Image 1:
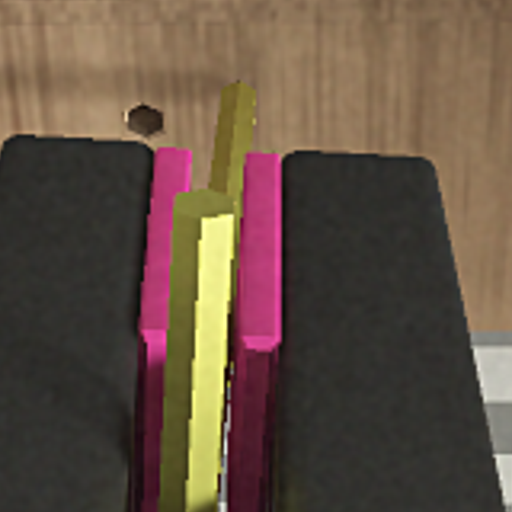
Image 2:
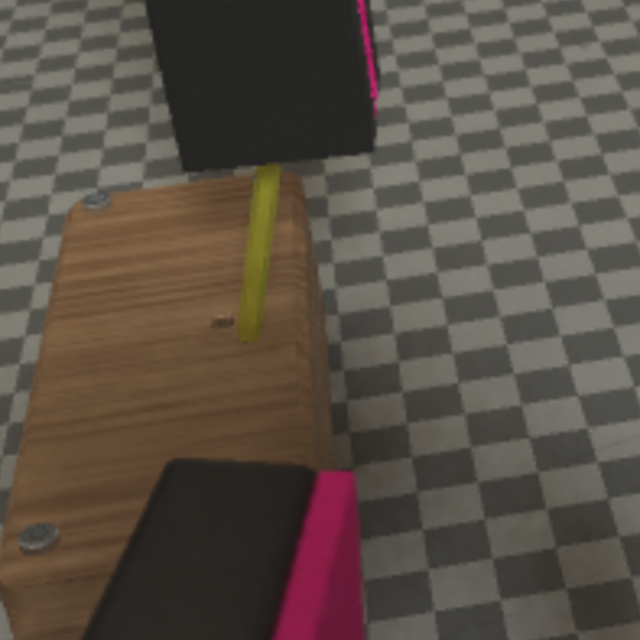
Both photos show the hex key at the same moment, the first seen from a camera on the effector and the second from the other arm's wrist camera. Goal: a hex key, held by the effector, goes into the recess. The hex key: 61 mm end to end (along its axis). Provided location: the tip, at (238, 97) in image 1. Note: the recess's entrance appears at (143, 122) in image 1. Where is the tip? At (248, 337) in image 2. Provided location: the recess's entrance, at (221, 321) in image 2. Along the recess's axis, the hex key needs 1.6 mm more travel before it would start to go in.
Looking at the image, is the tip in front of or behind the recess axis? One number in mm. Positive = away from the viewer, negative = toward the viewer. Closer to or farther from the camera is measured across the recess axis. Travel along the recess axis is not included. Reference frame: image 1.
-4.8

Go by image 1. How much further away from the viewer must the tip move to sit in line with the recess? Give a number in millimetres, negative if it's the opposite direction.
+4.8

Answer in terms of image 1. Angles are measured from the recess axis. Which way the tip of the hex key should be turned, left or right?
It should be turned to the left.

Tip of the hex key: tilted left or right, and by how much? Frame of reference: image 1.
Right by 2.4°

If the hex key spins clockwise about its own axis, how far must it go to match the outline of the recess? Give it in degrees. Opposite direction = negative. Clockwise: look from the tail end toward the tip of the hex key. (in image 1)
-4.3

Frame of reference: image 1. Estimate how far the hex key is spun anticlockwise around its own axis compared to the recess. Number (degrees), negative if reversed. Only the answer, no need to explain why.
-4.3

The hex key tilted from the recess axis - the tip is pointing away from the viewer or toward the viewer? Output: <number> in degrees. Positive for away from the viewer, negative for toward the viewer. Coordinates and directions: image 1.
+15.3

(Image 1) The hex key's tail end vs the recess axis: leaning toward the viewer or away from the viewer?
Toward
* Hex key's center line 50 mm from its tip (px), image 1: (196, 465)
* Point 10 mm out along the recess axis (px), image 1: (135, 204)
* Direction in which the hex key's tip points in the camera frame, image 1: [0.08, -0.30, 0.95]
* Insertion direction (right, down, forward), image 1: [0.06, -0.54, 0.84]
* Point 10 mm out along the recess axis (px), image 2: (209, 260)
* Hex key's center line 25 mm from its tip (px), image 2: (267, 173)
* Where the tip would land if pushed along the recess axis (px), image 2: (250, 348)
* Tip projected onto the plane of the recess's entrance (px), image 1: (239, 84)
